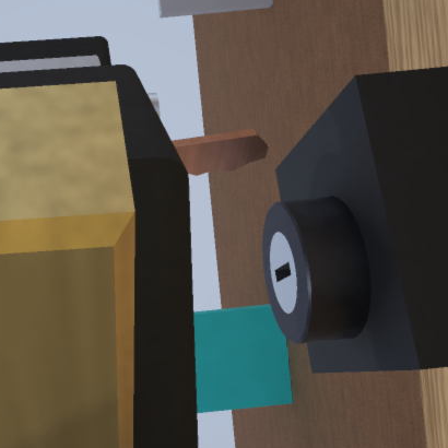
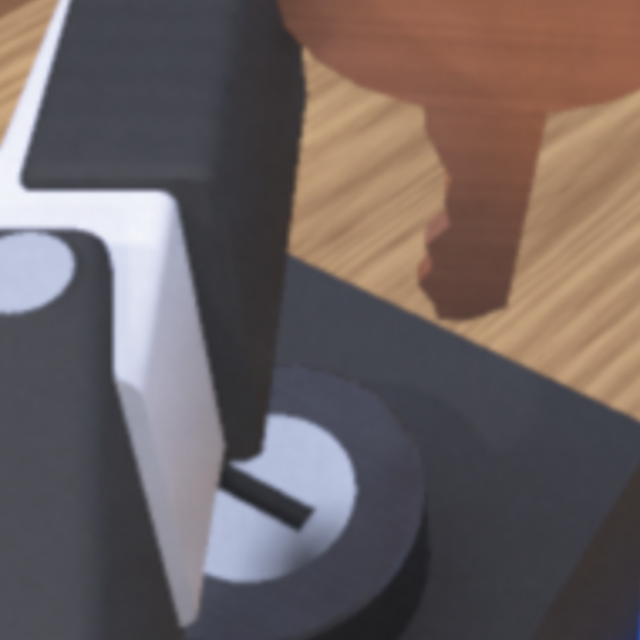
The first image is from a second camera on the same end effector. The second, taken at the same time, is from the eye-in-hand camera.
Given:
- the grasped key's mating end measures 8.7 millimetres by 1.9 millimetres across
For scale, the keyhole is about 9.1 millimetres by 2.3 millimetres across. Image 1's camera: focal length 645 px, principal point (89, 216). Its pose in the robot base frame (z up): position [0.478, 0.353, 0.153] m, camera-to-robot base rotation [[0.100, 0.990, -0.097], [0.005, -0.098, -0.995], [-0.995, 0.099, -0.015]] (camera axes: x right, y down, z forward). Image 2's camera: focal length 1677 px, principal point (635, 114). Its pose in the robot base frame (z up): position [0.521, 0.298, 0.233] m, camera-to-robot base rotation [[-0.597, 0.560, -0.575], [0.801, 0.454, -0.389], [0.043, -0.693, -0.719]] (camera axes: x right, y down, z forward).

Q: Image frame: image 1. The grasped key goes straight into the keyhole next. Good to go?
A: No. Tilt the grasped key's tail end 4° up in the image and 12° farther from the camera, pivoting on its tip. Twist it 31° clockwise, as seen from its tail end. Move the grasped key 23 mm down in the image and 2 mm closer to the camera. Then push it straight in.
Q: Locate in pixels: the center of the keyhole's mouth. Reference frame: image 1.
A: (282, 272)
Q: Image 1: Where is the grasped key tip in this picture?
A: (264, 148)
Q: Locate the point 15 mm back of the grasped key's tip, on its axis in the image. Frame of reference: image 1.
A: (188, 160)
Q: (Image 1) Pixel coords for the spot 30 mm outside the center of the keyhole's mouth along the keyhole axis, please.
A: (117, 289)
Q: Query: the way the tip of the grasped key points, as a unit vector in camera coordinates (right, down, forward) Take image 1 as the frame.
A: [0.96, -0.16, 0.23]
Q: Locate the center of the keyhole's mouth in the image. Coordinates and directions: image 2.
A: (259, 495)
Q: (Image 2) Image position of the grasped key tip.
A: (453, 310)
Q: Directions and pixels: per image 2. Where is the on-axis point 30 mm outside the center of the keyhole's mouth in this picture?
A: (205, 251)
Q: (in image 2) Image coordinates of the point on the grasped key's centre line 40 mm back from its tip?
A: (493, 44)
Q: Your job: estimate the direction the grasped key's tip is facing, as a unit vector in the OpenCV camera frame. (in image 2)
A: [-0.16, 0.53, 0.83]
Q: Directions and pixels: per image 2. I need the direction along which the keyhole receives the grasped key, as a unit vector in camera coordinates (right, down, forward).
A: [-0.04, 0.69, 0.72]
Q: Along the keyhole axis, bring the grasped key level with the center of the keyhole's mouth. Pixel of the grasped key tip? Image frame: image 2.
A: (453, 314)
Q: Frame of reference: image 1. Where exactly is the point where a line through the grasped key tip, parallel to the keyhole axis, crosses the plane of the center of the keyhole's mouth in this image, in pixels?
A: (267, 148)
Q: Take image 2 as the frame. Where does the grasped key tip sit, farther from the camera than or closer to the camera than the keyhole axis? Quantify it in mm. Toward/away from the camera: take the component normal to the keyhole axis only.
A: Farther, 15 mm
